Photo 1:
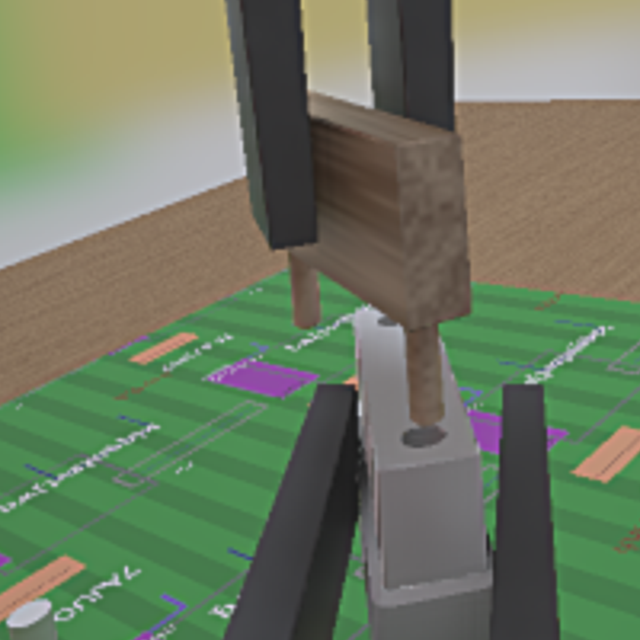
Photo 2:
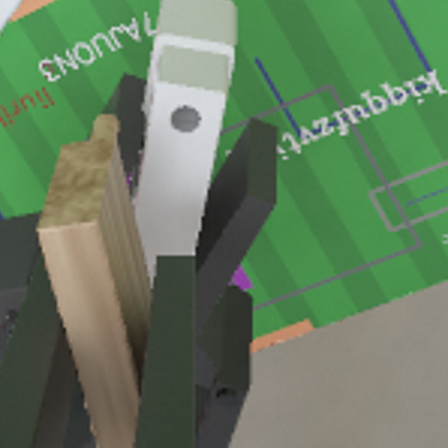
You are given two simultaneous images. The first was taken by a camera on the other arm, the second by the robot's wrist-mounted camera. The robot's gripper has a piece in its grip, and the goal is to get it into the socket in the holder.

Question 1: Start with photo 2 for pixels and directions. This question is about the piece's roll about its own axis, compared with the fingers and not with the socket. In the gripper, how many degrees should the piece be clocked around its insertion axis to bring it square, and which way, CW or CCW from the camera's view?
11° CW

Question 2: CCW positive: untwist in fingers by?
-11°

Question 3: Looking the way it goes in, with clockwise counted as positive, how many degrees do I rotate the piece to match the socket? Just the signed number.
+20

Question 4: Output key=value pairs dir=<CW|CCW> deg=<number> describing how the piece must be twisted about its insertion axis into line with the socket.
dir=CW deg=20

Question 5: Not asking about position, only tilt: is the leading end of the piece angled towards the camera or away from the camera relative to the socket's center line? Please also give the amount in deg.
0 degrees

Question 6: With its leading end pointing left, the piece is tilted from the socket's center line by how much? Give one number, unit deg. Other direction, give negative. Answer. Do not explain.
0
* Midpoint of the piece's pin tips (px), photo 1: (361, 367)
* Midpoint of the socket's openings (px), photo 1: (406, 370)
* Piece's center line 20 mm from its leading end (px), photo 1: (350, 226)
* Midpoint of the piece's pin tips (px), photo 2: (131, 220)
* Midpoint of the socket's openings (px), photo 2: (167, 216)
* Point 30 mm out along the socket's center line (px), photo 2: (153, 339)
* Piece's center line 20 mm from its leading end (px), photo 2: (118, 298)
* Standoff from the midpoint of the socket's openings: 1.6 mm
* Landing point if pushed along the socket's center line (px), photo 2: (132, 214)
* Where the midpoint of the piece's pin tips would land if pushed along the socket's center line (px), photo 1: (361, 379)

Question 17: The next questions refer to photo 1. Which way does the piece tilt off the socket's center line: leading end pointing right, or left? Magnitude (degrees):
0 degrees
